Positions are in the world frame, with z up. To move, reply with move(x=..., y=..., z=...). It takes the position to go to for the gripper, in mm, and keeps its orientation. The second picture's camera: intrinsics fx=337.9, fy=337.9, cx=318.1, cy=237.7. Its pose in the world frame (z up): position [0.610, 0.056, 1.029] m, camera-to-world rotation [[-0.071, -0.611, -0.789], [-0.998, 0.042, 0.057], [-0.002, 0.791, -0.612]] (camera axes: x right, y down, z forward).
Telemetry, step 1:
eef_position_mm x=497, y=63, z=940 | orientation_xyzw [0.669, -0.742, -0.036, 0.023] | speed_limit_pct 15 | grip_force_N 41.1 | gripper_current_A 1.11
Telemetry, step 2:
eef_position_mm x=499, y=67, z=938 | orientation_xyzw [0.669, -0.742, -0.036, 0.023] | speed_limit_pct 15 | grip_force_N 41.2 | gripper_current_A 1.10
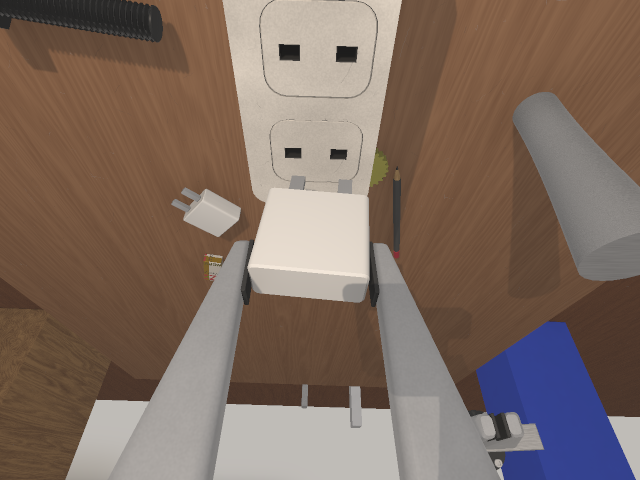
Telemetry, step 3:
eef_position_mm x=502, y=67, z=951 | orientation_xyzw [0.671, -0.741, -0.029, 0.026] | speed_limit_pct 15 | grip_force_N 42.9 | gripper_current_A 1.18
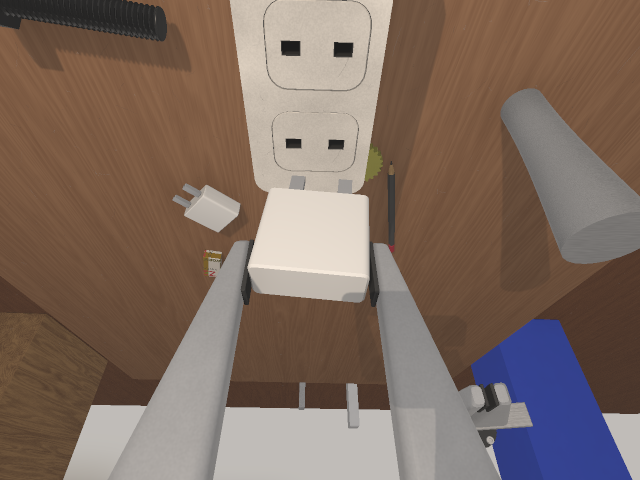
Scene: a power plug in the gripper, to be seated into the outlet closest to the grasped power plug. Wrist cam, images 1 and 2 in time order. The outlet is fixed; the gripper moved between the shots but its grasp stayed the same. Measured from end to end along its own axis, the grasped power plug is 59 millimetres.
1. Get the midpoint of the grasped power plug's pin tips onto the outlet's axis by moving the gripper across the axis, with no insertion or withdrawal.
move(x=505, y=70, z=951)
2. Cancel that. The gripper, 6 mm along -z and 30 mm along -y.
move(x=502, y=37, z=945)
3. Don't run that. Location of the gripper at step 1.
x=497, y=63, z=940
